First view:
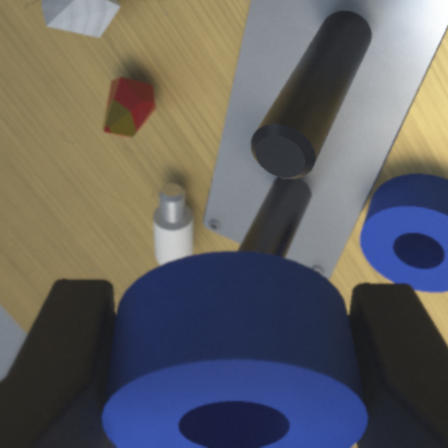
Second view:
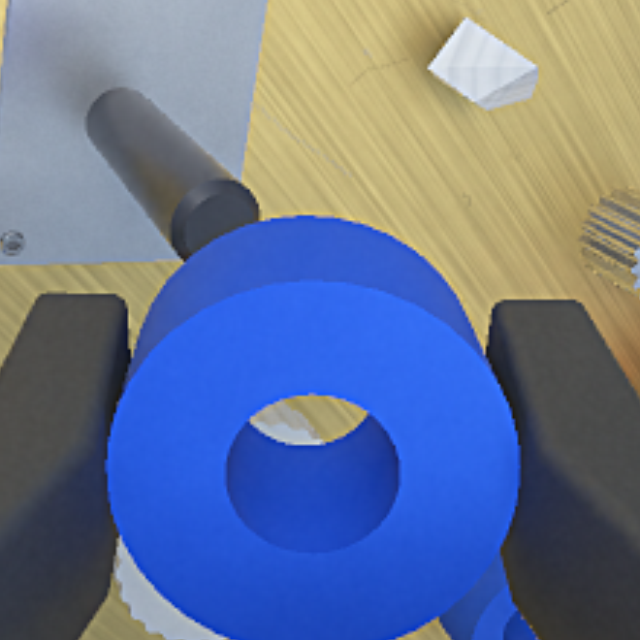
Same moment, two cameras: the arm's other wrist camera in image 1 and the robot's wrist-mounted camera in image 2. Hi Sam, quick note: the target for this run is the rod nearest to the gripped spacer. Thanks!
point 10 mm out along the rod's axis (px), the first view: (263, 186)
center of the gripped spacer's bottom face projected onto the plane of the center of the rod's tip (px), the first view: (305, 166)
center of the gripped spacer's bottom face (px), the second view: (305, 378)
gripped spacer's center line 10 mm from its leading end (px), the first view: (232, 383)
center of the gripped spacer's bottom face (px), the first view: (231, 321)
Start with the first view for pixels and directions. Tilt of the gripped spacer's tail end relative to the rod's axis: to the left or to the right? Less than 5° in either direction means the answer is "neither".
right
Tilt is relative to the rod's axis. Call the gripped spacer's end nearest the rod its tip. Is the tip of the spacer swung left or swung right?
It's swung left.
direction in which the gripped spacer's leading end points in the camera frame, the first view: [0.01, -0.64, 0.76]
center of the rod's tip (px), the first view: (279, 156)
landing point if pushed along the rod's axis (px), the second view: (183, 231)
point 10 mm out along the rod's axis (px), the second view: (245, 256)
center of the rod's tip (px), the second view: (219, 229)
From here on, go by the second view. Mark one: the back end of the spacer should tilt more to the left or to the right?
right
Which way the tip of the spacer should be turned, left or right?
It should be turned to the left.
